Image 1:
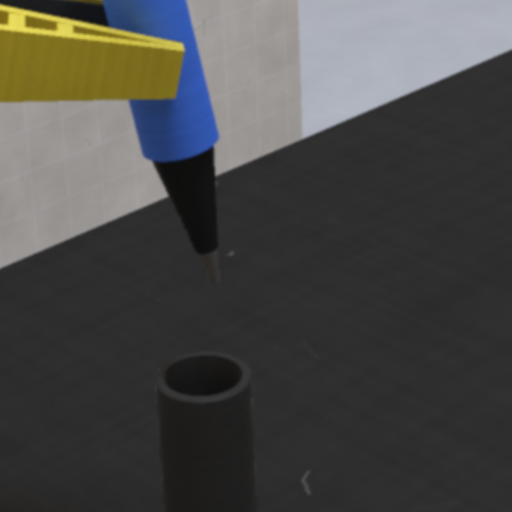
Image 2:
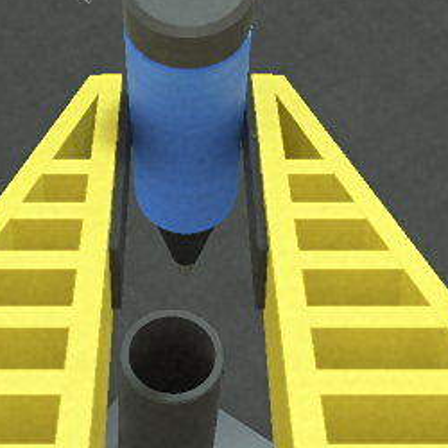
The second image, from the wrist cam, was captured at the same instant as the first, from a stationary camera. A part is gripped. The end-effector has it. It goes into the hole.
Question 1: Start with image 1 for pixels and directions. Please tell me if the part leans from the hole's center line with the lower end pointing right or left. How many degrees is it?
Right, 10 degrees
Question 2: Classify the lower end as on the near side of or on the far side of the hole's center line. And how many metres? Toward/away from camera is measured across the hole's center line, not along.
Near side, 0.0013 m
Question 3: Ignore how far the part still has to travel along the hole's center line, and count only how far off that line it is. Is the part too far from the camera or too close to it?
Too close to the camera, by 1.3 mm.
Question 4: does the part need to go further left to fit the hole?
yes
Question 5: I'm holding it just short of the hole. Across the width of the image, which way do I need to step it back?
To the left.
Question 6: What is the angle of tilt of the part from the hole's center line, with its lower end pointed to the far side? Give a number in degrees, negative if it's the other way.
-2
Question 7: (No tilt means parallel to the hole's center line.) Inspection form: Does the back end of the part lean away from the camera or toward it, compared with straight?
The back end leans 2° away from the camera.
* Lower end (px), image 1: x=215, y=282
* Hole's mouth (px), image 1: x=203, y=375
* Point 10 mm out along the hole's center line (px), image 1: x=200, y=335
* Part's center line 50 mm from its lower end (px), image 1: x=162, y=70
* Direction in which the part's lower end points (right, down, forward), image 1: [0.22, 0.92, 0.33]
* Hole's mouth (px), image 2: x=172, y=354
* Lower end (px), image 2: x=185, y=272
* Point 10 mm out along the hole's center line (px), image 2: x=173, y=327
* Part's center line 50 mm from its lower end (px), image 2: x=186, y=133
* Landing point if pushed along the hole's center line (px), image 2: x=180, y=338
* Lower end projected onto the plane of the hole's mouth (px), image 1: x=220, y=377
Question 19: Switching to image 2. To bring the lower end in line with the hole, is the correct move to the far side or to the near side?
Near side
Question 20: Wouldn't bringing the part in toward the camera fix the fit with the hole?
Yes
